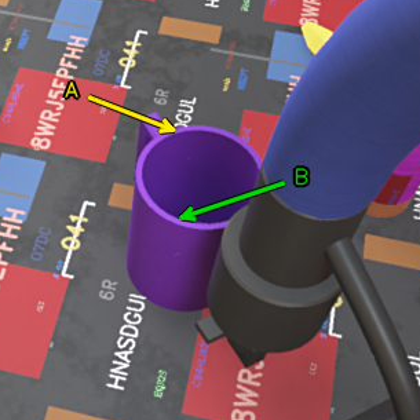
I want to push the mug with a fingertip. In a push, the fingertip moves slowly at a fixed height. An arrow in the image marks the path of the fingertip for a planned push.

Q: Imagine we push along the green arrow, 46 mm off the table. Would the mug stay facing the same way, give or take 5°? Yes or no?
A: Yes
